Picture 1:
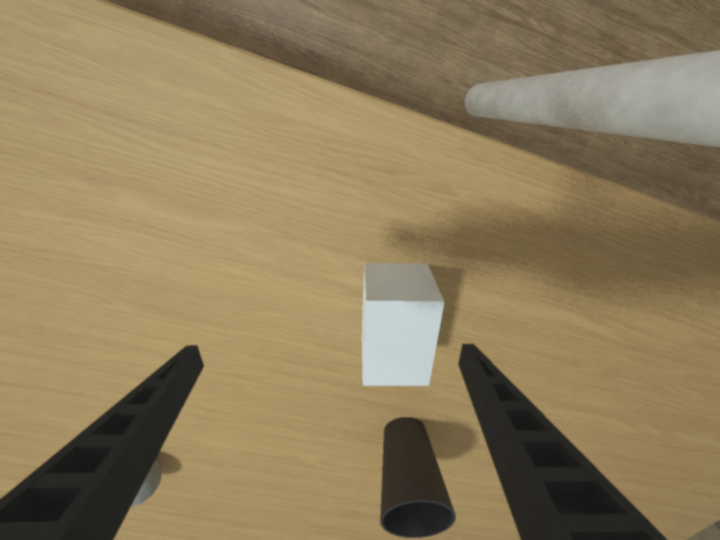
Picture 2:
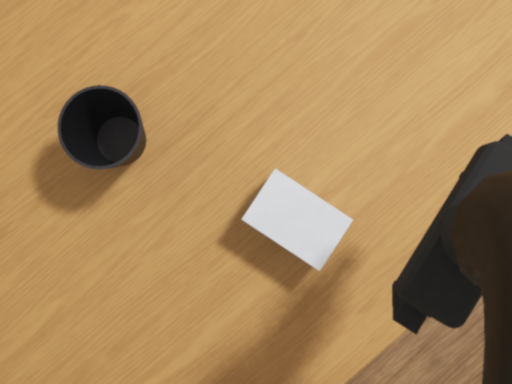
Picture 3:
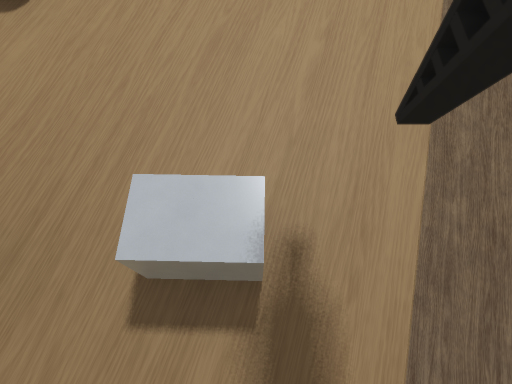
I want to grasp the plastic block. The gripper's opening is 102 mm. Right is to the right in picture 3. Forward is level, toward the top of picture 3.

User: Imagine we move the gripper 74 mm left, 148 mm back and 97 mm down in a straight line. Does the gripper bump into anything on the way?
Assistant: No
